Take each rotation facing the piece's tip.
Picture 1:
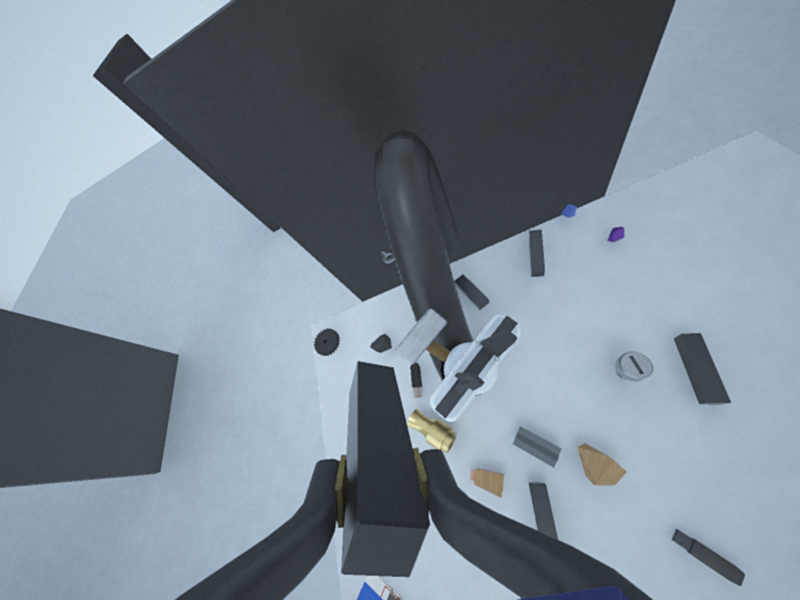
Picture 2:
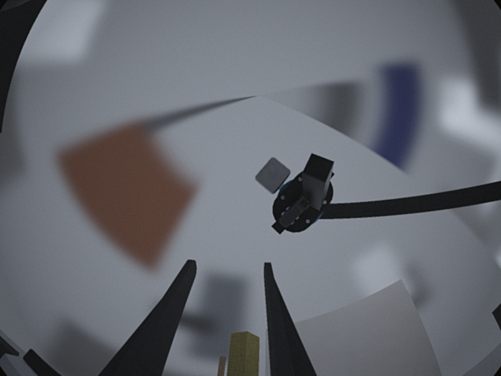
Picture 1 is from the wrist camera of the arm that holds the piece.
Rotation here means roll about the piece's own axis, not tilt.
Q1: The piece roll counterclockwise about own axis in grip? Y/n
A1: yes

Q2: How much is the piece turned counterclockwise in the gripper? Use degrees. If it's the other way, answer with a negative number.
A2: 17

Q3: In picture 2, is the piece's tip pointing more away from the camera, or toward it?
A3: toward
